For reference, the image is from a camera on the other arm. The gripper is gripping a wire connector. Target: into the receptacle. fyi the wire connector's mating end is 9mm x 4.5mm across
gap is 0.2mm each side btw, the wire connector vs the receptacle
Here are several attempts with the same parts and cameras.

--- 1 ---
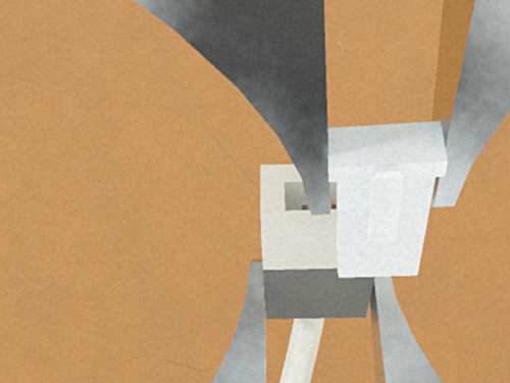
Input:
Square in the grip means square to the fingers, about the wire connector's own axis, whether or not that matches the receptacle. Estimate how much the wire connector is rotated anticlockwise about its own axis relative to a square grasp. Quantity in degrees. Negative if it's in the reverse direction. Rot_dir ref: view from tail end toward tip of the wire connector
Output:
-2

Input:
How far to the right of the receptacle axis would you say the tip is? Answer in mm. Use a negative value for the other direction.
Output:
7.9

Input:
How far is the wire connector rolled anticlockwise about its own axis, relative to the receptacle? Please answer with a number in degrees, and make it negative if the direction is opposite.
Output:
-2

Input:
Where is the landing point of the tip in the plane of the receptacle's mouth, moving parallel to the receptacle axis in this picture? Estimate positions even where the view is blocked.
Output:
(375, 263)

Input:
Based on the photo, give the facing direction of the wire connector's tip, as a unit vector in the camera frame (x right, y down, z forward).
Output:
[0.14, 0.55, 0.82]

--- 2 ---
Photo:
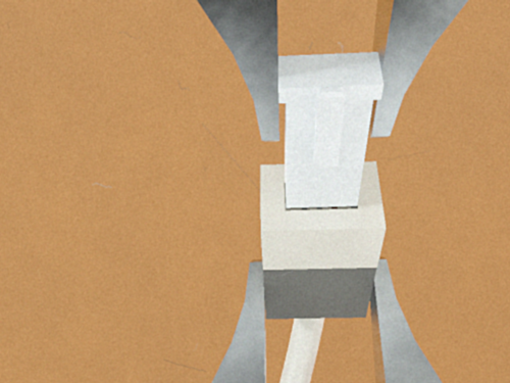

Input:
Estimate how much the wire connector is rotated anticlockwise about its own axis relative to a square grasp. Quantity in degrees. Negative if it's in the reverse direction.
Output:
0

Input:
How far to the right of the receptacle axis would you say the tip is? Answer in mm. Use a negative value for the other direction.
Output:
0.0

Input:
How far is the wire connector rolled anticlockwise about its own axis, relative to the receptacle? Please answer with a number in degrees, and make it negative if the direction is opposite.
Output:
0

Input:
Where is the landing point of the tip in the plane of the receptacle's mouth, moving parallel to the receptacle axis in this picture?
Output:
(320, 195)

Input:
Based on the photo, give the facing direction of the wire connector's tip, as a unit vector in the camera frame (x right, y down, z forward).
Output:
[0.07, 0.57, 0.82]

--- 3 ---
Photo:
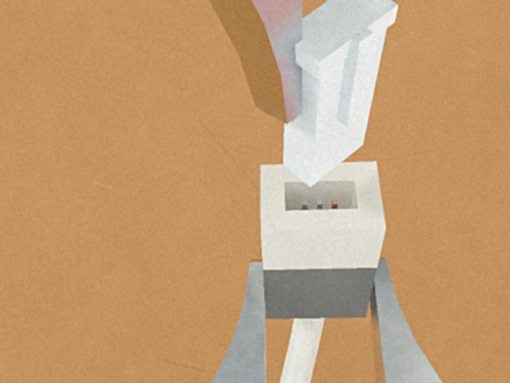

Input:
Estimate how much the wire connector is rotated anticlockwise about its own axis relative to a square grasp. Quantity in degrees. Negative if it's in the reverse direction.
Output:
1

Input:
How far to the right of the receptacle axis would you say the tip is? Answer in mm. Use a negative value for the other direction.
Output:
0.0

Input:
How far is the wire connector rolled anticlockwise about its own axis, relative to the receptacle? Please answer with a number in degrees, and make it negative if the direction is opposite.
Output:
43

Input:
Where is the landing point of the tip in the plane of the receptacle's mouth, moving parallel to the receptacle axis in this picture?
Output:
(320, 194)

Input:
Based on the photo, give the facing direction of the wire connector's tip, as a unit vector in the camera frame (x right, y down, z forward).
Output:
[0.05, 0.50, 0.87]

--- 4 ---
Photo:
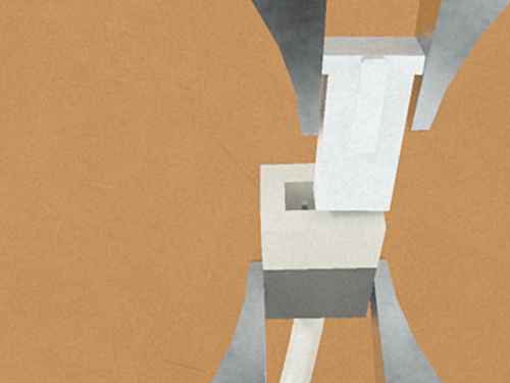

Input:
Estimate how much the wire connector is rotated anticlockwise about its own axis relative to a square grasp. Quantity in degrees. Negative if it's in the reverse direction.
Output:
0

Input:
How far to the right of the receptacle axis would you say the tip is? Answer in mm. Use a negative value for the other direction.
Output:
3.8

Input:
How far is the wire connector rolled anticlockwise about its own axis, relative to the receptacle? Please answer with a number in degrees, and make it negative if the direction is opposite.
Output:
0

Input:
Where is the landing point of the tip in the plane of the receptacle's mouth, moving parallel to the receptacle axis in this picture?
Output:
(349, 205)

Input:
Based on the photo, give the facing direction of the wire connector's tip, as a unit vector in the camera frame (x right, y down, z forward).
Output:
[0.01, 0.76, 0.64]

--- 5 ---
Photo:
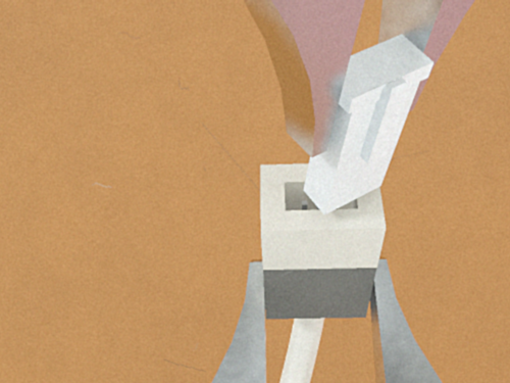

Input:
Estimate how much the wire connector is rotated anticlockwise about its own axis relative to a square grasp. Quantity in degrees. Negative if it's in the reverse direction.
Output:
0

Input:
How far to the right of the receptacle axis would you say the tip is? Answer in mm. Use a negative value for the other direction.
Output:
2.7

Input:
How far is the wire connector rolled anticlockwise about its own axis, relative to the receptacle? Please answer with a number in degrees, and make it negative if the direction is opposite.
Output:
33

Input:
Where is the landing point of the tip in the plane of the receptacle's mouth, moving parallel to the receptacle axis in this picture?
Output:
(341, 195)

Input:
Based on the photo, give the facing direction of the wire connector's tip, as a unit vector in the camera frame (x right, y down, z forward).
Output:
[-0.04, 0.54, 0.84]

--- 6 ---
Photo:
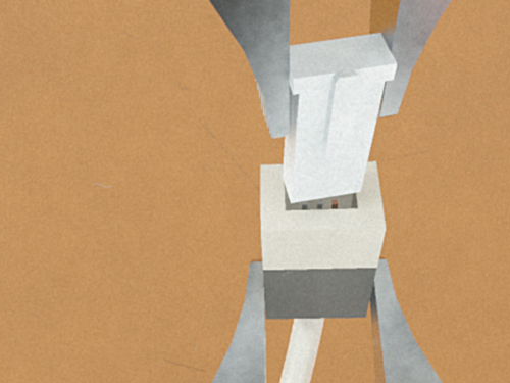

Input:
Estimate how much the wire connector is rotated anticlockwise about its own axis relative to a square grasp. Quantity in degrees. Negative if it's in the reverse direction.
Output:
0

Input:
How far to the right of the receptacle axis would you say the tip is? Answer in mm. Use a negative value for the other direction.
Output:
0.0

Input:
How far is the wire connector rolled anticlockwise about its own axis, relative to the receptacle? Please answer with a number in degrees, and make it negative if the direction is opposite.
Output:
12

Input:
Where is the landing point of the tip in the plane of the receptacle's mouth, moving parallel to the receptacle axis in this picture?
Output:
(320, 195)

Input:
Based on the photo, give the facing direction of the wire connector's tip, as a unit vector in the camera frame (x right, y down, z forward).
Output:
[0.02, 0.57, 0.82]

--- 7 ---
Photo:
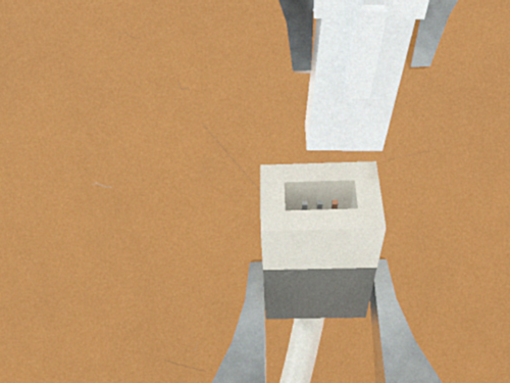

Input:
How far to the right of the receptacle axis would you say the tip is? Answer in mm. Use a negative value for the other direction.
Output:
2.2

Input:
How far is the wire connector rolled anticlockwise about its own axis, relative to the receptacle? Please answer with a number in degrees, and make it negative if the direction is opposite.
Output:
0

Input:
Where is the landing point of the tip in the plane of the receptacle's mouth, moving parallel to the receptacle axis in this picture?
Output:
(338, 179)

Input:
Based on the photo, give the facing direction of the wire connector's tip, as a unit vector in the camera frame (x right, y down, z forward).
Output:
[0.01, 0.59, 0.81]

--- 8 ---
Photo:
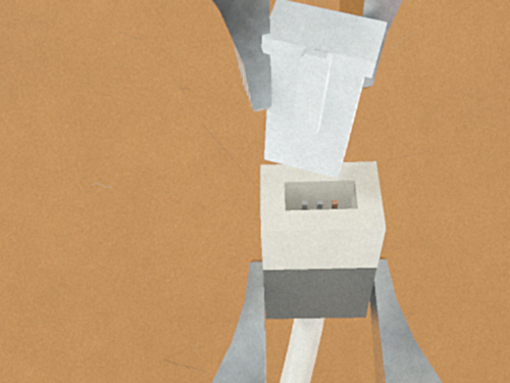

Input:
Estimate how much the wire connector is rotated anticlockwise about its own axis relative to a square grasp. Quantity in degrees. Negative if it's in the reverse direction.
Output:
-31

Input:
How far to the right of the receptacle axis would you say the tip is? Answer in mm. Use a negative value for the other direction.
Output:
-2.1

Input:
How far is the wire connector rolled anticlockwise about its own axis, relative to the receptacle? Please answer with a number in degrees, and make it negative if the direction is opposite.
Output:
-17

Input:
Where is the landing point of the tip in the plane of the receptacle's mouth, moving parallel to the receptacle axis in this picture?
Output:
(303, 194)

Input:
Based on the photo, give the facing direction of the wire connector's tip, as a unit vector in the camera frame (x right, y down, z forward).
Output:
[0.01, 0.43, 0.90]
